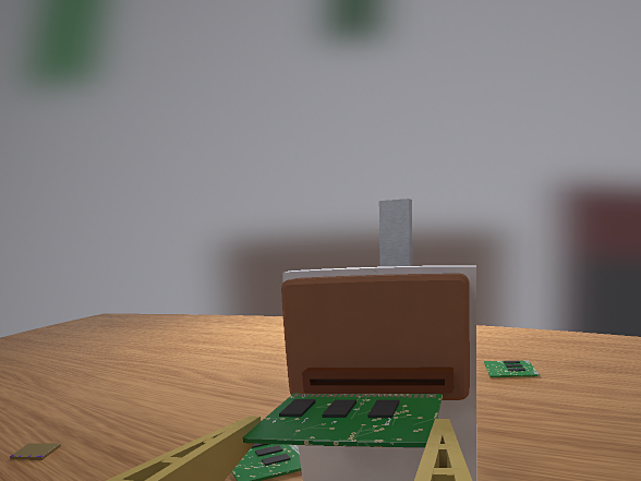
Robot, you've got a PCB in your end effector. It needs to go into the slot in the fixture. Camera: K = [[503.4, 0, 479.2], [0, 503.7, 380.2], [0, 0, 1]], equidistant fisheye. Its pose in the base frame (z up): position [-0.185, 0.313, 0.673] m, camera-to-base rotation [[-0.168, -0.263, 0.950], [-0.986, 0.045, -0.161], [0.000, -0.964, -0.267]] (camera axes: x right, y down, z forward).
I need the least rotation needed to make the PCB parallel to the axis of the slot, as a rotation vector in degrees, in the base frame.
[0, 0, 0]
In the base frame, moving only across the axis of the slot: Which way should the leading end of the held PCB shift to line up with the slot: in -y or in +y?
+y
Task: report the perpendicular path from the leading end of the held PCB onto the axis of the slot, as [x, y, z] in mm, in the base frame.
[0.2, 1.4, -1.8]
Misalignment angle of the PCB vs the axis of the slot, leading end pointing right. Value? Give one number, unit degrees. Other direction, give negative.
0
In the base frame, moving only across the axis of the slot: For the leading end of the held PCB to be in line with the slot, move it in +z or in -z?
-z
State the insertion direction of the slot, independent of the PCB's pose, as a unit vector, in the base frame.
[0.99, -0.17, 0.00]
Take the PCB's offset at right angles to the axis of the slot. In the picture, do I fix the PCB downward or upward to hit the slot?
Fix it downward in the picture.
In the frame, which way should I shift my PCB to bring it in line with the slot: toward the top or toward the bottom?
bottom
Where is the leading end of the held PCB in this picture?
(365, 395)
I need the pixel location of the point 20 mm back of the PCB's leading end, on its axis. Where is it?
(351, 415)
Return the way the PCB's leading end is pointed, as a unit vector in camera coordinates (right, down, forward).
[0.00, -0.27, 0.96]
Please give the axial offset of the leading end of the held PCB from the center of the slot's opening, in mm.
24
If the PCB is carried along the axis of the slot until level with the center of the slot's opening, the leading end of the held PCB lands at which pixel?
(378, 377)
